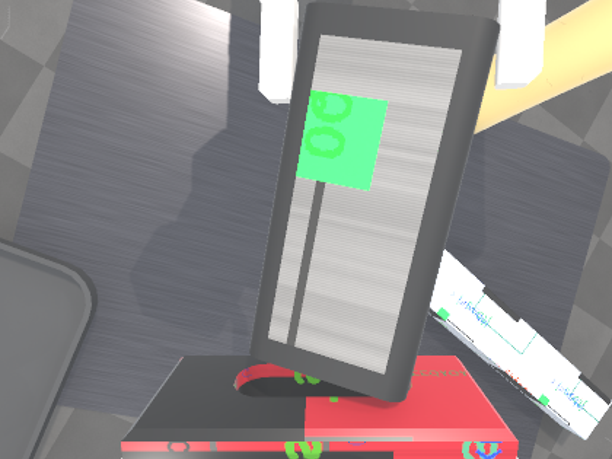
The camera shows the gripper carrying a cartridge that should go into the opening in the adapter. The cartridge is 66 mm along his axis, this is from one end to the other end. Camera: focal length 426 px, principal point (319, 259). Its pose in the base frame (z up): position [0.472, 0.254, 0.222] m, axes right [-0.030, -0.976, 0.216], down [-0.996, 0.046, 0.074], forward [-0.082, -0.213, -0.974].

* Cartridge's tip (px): (326, 369)
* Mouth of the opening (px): (322, 379)
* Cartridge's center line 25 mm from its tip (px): (350, 250)
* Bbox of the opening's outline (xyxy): [234, 363, 411, 397]
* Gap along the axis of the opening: 5.6 mm
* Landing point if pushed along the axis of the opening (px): (326, 394)
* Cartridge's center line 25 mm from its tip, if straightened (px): (326, 248)
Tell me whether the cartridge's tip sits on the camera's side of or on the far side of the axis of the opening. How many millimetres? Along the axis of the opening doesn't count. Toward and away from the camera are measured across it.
6.4 mm to the camera's side
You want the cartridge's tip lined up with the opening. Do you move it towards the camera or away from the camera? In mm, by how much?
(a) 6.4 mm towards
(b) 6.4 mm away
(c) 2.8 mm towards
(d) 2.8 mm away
b
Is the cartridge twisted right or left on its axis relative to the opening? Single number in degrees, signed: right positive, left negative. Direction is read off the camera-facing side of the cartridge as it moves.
-17
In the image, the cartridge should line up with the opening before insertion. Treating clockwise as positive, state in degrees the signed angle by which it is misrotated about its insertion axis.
+17°
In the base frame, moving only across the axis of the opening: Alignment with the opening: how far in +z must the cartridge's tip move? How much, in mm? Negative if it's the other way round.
-6.3
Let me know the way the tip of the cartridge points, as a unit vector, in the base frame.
[-0.97, 0.18, -0.17]
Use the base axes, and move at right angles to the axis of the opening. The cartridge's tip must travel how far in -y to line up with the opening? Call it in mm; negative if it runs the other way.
0.8
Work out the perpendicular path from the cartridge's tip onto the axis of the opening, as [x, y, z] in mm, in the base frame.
[0.9, -0.8, -6.3]
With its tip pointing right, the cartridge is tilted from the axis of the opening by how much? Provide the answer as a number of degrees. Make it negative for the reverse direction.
-11
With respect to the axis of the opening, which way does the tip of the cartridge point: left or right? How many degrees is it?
11 deg left
